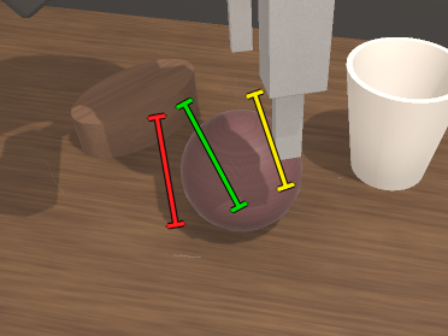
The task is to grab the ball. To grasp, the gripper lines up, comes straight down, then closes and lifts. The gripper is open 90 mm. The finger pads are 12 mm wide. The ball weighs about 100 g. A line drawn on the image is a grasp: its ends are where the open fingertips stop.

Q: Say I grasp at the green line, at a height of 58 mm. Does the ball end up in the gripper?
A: No.
